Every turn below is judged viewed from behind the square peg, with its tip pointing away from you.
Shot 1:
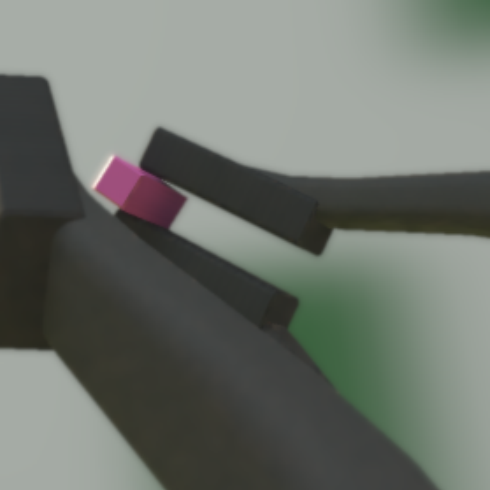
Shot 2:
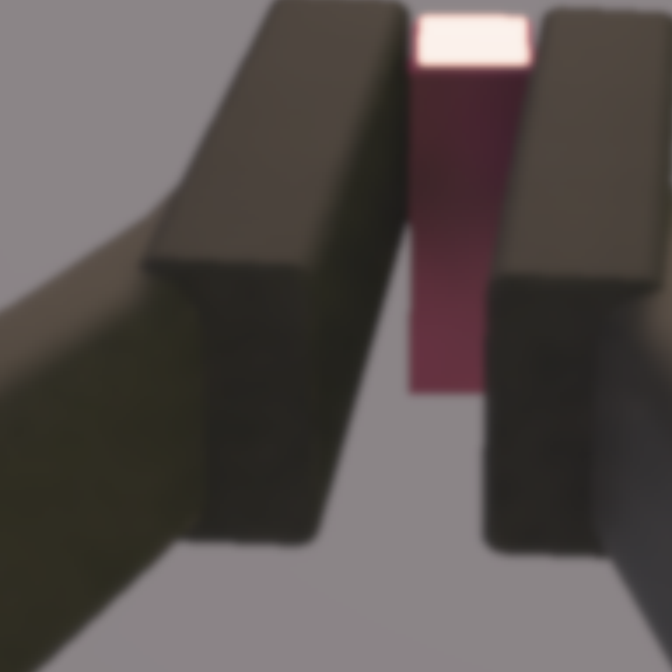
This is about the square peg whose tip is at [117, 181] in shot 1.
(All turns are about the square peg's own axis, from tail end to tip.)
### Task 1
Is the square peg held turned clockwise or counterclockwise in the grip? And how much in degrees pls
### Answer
7 deg counterclockwise
